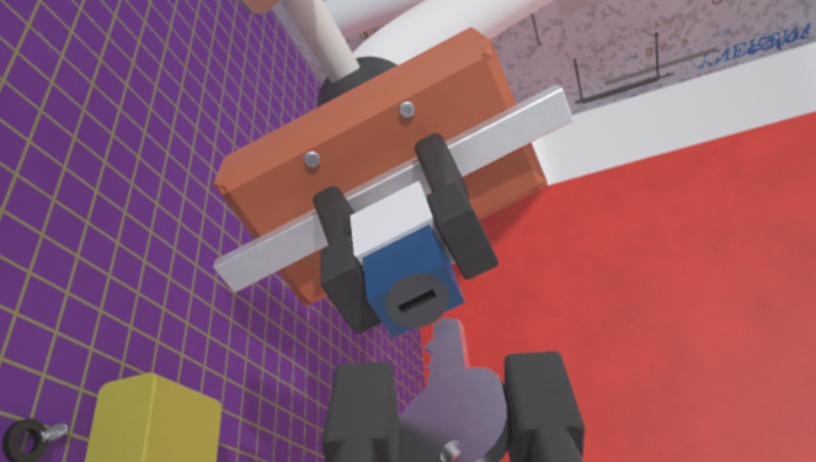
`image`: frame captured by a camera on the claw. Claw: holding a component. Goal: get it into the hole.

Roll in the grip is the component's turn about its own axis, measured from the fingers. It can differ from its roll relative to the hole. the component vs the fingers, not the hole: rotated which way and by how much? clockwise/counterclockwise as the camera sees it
counterclockwise, 28°

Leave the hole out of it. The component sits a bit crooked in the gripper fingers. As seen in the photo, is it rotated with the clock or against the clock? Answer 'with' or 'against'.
against

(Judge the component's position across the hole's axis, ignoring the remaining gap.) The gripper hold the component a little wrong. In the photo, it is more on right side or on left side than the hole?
Right side

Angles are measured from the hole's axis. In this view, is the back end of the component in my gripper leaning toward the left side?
Yes

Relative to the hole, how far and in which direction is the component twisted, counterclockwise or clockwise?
It's twisted 6° counterclockwise.

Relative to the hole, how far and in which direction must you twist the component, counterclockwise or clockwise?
Twist it 6° clockwise.

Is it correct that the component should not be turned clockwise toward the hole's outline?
No
